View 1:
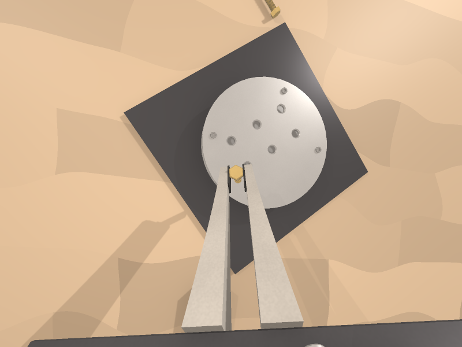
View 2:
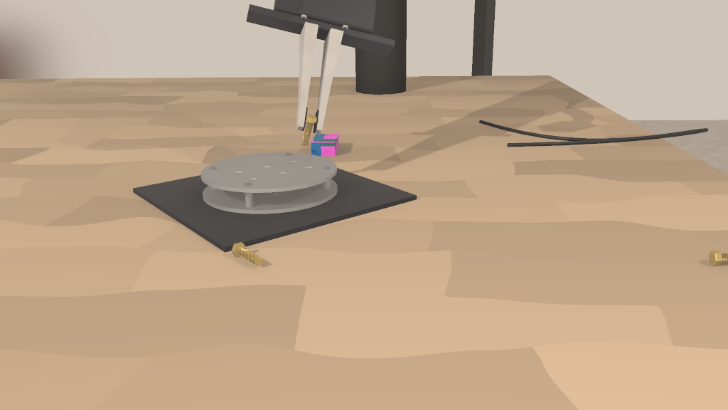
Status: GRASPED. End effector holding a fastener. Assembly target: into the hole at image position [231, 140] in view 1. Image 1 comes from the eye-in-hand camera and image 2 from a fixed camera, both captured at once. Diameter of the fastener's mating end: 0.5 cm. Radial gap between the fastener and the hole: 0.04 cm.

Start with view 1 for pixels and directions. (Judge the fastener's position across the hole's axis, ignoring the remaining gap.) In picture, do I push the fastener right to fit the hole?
No

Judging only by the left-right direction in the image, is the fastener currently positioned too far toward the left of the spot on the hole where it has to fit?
No

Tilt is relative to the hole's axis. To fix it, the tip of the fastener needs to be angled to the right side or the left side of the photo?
It needs to be angled to the left side.

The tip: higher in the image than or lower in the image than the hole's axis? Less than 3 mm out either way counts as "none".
lower

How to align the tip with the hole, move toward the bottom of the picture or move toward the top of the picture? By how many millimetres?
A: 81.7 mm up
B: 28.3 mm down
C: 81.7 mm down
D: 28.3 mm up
D

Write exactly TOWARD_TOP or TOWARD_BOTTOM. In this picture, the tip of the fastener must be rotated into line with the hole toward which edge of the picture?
TOWARD_TOP

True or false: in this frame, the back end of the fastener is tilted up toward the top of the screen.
True
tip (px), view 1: (238, 179)
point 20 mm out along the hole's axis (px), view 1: (237, 136)
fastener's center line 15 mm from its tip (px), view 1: (236, 175)
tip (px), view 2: (304, 145)
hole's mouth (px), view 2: (308, 167)
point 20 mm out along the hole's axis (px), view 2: (307, 141)
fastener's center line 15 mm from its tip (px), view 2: (308, 128)
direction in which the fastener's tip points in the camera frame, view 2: [-0.27, 0.83, 0.48]
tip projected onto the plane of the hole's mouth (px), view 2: (305, 158)
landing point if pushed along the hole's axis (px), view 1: (234, 179)
